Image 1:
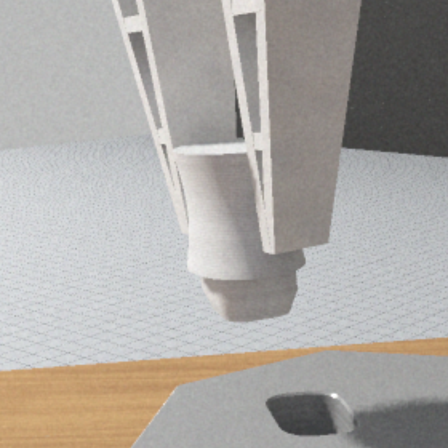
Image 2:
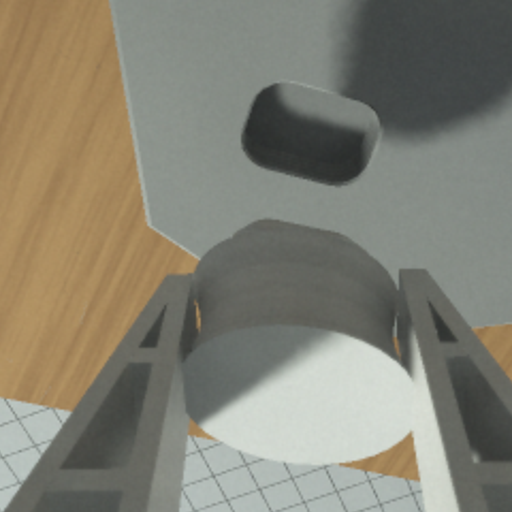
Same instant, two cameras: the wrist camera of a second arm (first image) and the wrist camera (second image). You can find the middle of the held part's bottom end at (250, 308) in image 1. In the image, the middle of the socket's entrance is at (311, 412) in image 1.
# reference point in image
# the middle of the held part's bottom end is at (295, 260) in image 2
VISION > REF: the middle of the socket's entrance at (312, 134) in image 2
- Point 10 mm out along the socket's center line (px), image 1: (312, 374)
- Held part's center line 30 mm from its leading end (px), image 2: (298, 369)
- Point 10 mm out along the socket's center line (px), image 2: (317, 153)
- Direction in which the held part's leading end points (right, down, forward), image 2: [0.01, -0.45, 0.89]
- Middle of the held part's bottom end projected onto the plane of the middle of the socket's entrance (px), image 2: (285, 195)
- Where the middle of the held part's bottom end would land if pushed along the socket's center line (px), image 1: (252, 415)
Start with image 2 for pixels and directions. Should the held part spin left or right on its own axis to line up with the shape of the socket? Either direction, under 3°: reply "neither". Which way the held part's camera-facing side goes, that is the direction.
Right
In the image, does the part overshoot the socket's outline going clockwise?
No.
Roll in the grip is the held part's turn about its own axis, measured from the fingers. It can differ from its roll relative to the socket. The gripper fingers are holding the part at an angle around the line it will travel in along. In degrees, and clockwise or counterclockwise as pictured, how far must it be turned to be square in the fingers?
15 degrees, counterclockwise
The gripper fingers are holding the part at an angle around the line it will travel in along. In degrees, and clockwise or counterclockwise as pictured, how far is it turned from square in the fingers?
15 degrees, clockwise
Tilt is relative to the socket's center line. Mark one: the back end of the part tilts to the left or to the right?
left
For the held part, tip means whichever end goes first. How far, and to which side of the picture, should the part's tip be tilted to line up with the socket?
4° to the left
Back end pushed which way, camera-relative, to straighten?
Toward the camera.
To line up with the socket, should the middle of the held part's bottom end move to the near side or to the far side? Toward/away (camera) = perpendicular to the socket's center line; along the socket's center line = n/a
Near side
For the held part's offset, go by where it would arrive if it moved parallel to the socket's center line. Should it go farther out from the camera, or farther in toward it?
Farther in toward the camera, 13 mm.
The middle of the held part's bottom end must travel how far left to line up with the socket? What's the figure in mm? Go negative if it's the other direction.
-8
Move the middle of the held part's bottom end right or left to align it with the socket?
Right
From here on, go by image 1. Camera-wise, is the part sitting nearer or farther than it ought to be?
nearer
